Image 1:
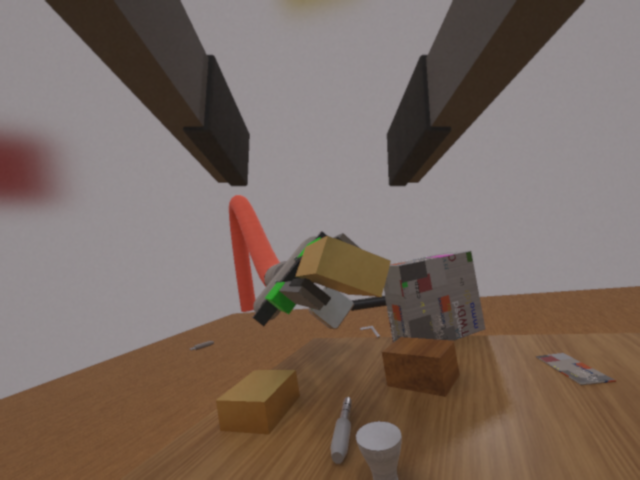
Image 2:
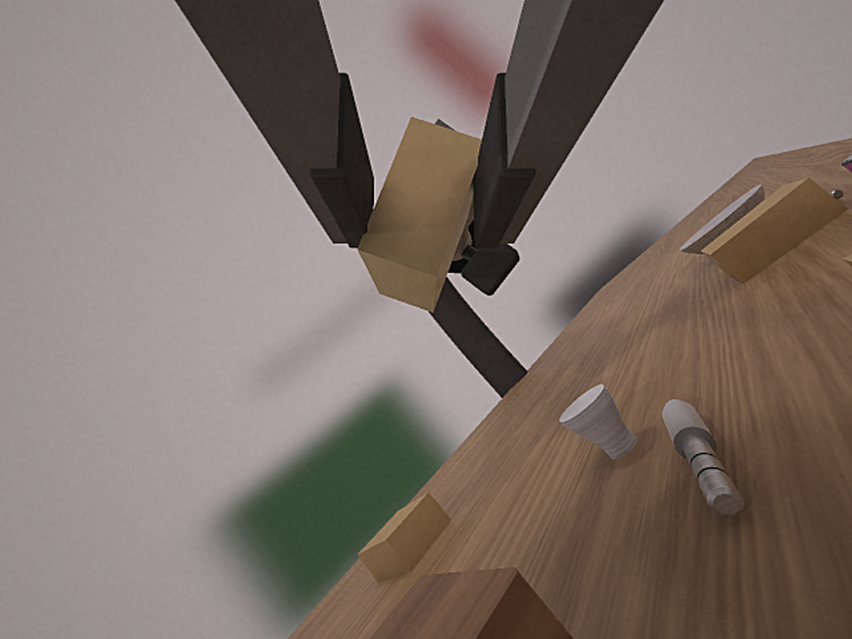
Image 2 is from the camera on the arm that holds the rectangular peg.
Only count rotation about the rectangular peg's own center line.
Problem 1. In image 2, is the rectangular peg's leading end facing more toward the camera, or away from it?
Away
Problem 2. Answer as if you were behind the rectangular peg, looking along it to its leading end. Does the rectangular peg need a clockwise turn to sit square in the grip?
No
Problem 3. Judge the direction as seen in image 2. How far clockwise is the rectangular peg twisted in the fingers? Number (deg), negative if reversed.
20
